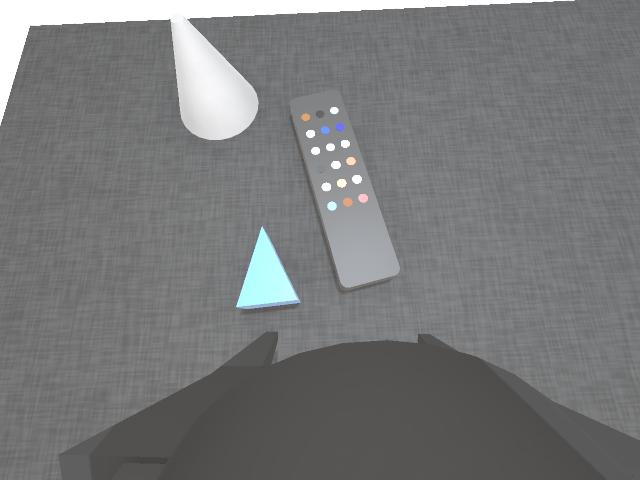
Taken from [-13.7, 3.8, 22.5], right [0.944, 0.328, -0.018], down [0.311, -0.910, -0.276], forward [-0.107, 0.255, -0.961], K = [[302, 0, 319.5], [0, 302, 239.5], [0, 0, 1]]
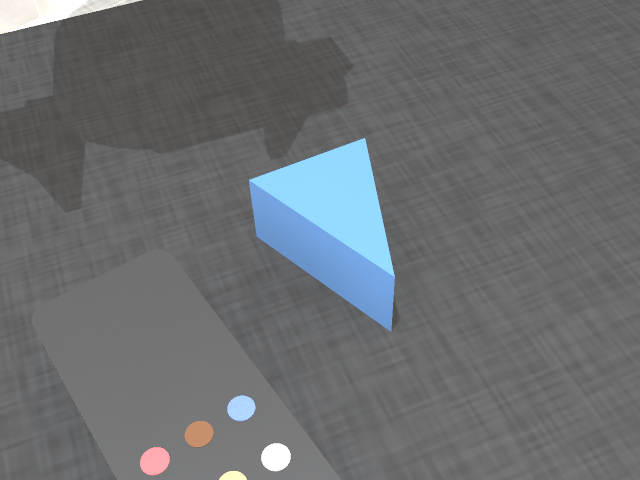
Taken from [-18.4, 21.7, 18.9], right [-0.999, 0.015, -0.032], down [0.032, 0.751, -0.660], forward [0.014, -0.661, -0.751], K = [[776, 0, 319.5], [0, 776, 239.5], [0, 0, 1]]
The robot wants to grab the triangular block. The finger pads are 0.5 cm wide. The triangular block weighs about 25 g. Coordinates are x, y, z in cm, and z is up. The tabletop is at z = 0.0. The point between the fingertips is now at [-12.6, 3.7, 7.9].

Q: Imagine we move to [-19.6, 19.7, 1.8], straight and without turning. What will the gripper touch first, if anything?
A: Nothing
